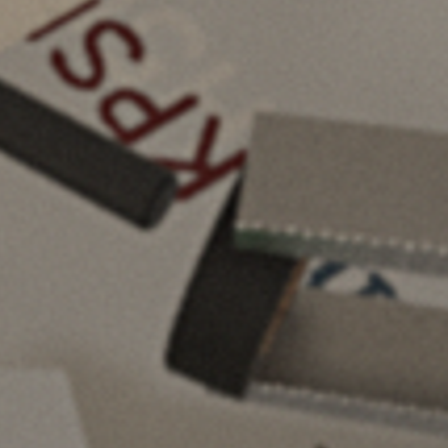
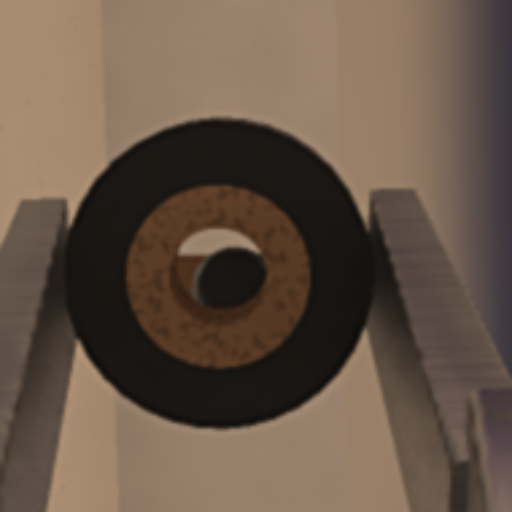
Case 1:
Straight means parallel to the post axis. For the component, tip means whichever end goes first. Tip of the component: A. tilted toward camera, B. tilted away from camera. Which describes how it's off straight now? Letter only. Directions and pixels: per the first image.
A

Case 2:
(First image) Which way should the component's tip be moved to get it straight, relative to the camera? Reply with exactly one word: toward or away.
away

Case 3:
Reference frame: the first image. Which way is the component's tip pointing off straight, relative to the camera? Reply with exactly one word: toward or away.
toward

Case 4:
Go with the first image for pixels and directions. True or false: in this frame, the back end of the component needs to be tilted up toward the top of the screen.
False

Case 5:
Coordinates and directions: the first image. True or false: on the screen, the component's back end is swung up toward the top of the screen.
True

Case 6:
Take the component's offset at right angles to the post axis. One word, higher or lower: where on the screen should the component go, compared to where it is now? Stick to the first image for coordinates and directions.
higher
